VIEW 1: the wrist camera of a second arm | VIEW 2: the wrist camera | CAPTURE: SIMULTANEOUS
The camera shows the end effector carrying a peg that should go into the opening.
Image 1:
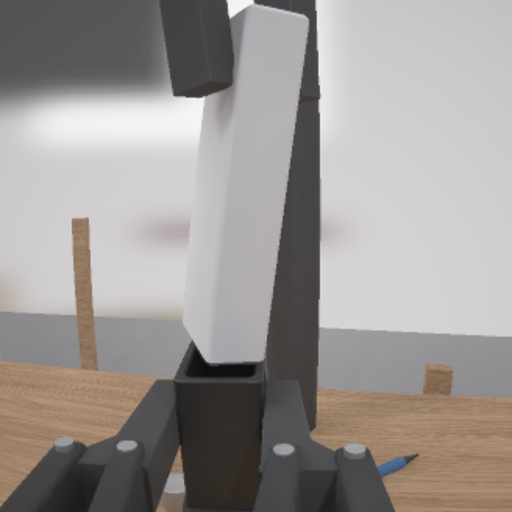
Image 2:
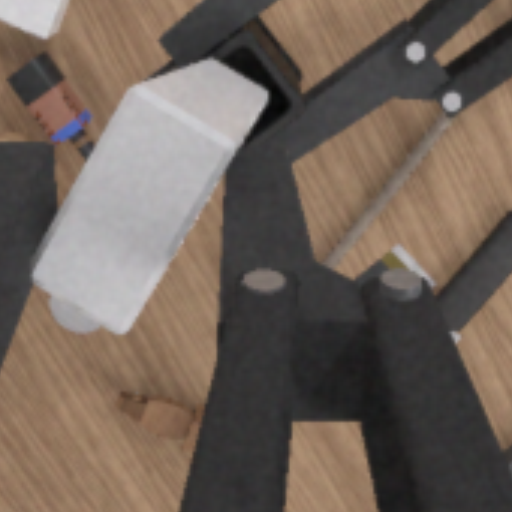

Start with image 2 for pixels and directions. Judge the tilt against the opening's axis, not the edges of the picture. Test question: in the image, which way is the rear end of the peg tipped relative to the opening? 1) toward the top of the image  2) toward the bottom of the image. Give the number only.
1

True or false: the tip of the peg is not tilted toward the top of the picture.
True

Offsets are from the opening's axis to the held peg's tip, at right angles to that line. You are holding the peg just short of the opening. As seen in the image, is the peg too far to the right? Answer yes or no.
No

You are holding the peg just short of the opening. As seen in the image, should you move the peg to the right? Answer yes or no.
Yes

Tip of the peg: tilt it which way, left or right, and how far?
4° to the left

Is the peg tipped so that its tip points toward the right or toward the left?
Its tip points toward the right.

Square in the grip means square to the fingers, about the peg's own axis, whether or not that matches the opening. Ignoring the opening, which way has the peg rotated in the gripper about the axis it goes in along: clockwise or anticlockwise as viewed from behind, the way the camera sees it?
clockwise

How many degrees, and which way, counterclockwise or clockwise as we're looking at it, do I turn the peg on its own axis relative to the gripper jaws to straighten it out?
30 degrees counterclockwise

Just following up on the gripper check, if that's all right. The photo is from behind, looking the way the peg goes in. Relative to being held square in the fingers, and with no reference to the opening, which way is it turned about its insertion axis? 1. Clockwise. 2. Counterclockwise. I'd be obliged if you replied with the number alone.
1

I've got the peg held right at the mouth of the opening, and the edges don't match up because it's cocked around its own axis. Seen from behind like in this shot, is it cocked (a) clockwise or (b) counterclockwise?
b

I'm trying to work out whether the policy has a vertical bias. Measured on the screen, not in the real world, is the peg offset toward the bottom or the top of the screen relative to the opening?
Bottom

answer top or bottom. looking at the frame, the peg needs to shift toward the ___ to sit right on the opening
top
